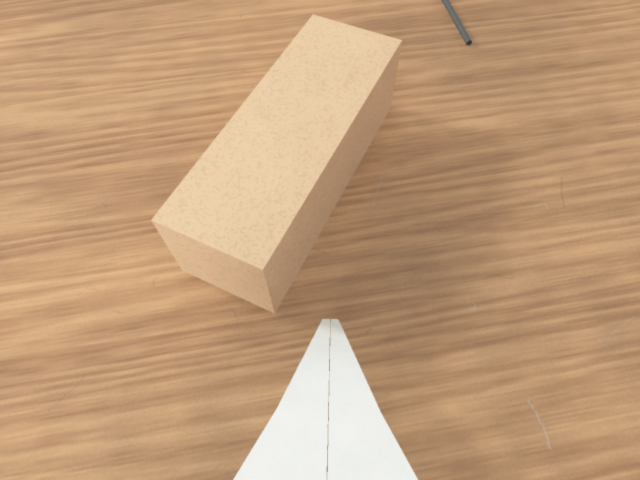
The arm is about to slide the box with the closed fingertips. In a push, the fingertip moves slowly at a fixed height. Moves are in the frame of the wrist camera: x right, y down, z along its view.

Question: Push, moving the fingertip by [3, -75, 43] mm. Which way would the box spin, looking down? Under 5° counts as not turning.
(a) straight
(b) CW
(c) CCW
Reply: c

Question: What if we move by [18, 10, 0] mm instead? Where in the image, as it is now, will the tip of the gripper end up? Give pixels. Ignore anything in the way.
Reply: [385, 358]
